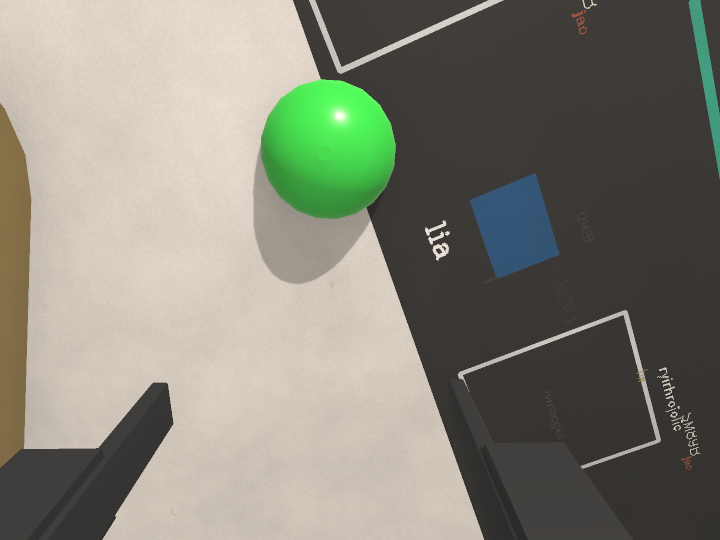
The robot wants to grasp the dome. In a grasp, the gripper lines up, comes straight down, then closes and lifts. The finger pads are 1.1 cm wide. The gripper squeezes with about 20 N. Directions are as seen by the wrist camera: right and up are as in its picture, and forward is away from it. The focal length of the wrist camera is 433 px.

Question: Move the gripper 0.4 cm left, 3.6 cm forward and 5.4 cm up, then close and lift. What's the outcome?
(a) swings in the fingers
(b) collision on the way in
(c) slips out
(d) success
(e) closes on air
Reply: c

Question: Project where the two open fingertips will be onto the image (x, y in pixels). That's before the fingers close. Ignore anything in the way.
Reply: (208, 195) and (409, 194)
